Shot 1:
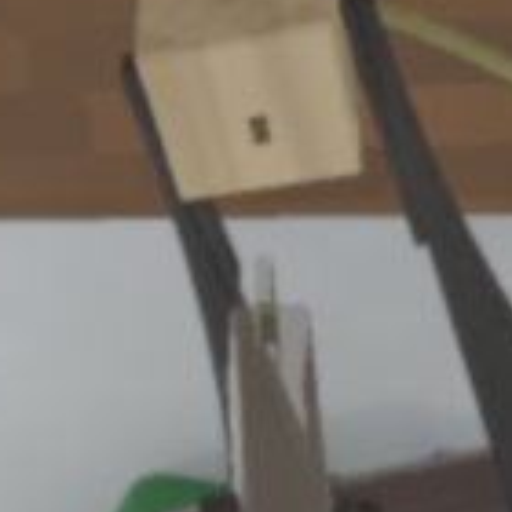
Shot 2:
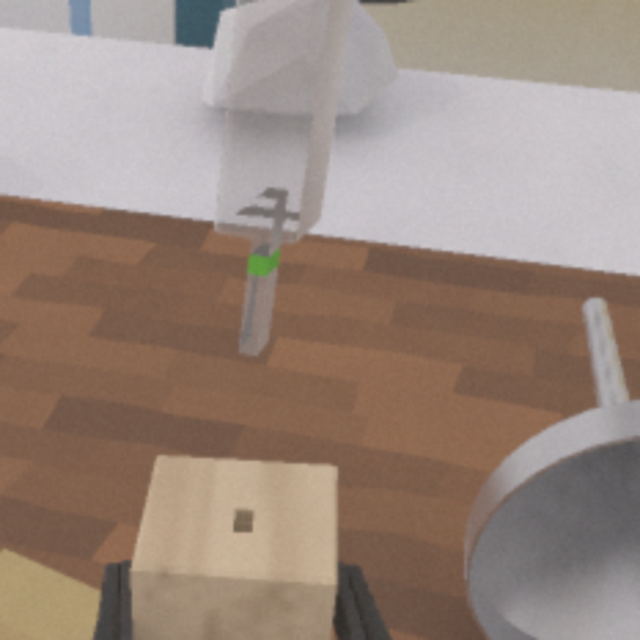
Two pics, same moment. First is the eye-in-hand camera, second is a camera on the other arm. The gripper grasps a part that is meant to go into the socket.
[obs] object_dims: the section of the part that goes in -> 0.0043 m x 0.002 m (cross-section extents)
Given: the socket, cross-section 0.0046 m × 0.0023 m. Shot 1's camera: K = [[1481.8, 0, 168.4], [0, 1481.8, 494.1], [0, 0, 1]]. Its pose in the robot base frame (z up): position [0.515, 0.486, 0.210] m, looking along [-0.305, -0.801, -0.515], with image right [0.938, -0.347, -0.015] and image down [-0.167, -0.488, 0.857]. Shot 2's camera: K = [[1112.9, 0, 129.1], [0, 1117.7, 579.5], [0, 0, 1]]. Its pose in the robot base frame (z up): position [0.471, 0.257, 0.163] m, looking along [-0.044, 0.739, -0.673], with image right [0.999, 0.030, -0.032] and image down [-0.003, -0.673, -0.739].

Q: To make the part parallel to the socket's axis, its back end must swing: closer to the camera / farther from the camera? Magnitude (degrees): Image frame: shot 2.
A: 7 deg closer
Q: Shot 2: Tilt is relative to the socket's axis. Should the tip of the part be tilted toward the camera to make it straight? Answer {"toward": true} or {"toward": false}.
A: {"toward": false}
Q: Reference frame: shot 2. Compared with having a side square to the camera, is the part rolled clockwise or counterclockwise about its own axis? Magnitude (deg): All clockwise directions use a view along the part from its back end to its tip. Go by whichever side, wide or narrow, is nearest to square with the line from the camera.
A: Can't tell exactly from this view: somewhere between 40 deg clockwise and 10 deg clockwise. I'd look again from closer, or from another side.
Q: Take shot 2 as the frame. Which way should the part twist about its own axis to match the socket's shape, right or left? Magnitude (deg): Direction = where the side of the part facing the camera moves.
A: Hard to tell from this view: probably between 5 deg right and 35 deg right. A closer look or another angle would help.
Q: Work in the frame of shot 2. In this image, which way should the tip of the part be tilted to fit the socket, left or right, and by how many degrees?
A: Right, 4 degrees
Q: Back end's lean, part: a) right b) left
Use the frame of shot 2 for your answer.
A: a
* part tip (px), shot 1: (262, 268)
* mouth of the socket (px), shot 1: (260, 130)
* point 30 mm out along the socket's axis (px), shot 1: (261, 318)
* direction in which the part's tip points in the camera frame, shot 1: [-0.01, -0.75, 0.66]
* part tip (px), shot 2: (253, 348)
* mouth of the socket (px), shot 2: (243, 520)
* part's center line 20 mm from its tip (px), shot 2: (278, 149)
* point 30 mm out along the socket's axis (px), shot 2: (255, 281)
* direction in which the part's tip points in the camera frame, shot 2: [-0.06, 0.84, 0.54]
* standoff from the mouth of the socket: 22.5 mm
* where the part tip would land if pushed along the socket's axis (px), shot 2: (244, 520)
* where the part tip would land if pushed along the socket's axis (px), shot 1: (260, 130)
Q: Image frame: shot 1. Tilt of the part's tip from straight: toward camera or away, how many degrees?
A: Away, 8°
